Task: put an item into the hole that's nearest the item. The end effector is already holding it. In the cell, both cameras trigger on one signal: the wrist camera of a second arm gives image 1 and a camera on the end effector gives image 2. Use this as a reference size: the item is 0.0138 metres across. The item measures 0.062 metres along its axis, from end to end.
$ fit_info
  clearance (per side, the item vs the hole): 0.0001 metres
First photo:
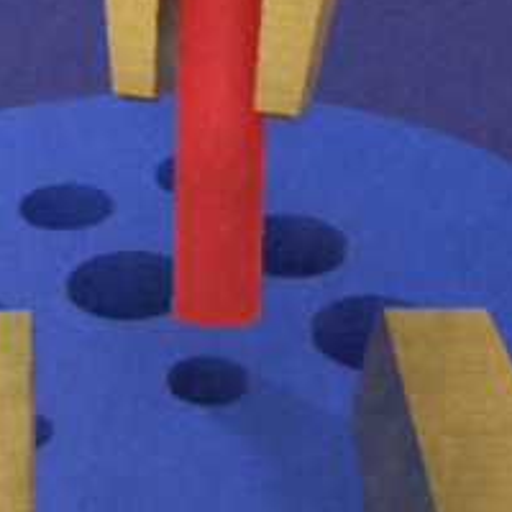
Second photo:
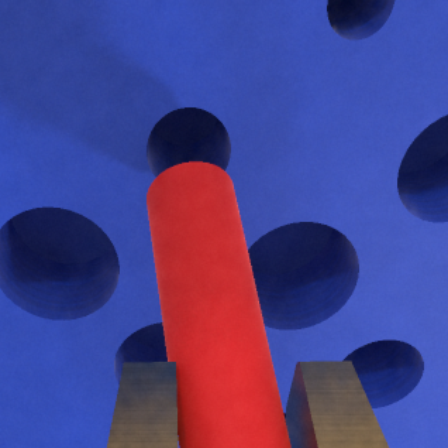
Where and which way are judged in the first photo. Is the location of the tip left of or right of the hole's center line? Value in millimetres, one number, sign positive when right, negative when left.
1

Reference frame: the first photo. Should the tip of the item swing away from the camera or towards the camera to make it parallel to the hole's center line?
Away

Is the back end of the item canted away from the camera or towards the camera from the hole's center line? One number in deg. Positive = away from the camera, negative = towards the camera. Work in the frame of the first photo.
21

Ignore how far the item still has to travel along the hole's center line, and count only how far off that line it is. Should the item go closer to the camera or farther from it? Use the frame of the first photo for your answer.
Closer

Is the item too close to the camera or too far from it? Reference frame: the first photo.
Too far

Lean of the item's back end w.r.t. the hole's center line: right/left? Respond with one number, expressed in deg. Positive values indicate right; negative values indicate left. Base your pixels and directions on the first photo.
0
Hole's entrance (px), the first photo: [208, 379]
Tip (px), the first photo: [216, 315]
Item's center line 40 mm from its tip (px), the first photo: [221, 57]
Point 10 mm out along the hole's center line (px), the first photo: [210, 329]
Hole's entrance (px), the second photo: [188, 151]
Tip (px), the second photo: [190, 197]
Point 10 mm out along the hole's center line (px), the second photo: [191, 176]
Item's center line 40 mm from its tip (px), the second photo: [231, 428]
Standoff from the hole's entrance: 11 mm
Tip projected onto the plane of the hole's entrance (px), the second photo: [187, 168]
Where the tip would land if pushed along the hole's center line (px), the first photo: [214, 370]

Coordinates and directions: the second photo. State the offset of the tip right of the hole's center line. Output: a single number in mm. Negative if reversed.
-1

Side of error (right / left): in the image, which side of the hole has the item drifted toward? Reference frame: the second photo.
Left
